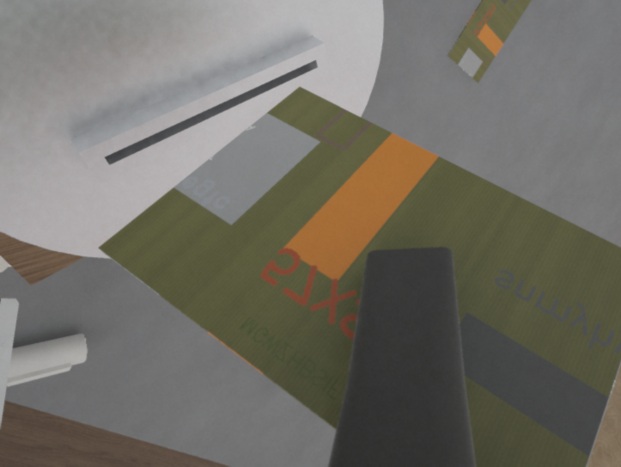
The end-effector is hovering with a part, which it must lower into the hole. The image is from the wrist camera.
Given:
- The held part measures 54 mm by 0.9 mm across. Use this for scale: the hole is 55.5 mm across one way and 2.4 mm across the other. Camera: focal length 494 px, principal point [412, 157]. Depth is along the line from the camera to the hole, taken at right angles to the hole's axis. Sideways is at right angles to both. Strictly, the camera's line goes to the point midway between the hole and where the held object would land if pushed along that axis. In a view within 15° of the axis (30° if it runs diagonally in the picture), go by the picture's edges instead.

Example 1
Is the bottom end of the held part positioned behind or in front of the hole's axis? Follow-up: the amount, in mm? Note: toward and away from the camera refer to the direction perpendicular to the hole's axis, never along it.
In front, 5.6 mm

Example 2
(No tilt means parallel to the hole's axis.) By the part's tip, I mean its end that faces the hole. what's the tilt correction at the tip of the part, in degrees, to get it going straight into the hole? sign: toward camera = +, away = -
-15°

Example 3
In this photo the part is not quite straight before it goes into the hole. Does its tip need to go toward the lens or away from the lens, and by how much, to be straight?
Away from the lens, 15°

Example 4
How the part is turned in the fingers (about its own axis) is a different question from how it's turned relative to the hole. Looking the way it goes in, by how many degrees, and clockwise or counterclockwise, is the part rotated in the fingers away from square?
It's rotated 2° counterclockwise away from square.

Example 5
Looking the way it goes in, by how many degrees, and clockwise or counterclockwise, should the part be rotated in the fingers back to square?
It should be rotated 2° clockwise back to square.

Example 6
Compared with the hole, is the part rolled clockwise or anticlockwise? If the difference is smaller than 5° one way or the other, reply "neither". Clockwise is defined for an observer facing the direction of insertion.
neither

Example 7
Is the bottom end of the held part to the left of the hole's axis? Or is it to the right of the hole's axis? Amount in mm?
Left, 8.7 mm

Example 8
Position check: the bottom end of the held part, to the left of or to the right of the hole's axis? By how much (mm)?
Left, 8.7 mm

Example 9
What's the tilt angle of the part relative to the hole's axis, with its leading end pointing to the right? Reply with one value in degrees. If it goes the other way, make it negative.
-14

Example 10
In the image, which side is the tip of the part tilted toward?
Left

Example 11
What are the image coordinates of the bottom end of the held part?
[214, 155]

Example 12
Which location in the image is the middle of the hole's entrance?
[222, 107]

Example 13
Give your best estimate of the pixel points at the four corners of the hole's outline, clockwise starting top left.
[104, 157], [316, 59], [317, 67], [109, 165]

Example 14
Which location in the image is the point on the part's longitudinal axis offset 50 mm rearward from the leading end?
[415, 276]

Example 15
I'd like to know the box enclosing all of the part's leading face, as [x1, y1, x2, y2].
[104, 89, 295, 244]

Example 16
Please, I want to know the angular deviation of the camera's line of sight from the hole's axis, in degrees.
34°

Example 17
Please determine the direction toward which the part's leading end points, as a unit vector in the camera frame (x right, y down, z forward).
[-0.85, -0.43, 0.31]

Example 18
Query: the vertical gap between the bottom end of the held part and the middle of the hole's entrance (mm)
20.3 mm

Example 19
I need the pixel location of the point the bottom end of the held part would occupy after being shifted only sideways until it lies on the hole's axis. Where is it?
[260, 144]

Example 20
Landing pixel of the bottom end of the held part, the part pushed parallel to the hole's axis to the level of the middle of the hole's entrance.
[179, 115]
